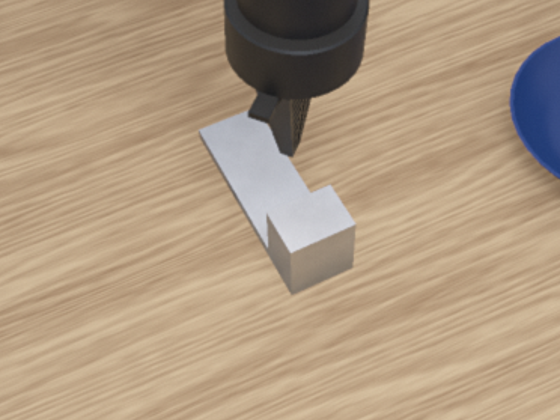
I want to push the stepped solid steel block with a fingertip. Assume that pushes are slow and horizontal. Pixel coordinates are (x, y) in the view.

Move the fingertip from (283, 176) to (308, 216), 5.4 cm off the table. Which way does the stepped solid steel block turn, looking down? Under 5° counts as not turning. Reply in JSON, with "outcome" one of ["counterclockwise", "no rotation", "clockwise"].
{"outcome": "no rotation"}
